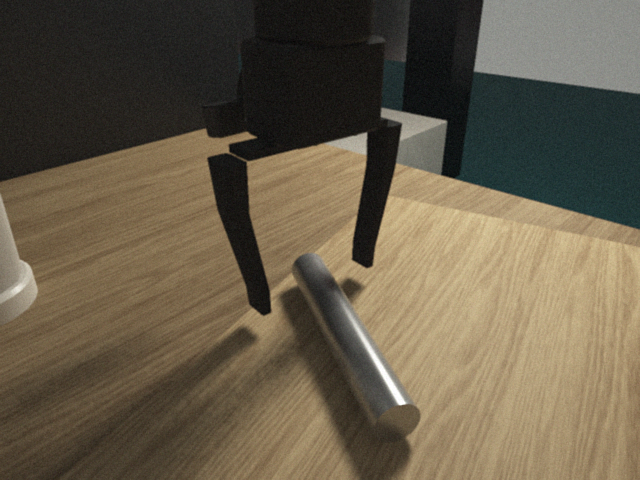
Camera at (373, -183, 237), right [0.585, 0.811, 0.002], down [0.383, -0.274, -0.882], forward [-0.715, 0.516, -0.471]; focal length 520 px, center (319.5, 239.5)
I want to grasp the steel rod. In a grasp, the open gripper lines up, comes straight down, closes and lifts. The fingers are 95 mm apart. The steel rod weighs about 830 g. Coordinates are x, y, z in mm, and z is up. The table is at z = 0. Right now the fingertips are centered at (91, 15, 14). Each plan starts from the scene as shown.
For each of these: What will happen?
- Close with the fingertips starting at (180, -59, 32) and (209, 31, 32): The fingers miss it, and close on air.
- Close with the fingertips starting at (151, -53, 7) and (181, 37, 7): It's held firmly, and lifts cleanly.
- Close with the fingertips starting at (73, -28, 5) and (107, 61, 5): It swings in the fingers, since they grip too far from its center of mass.
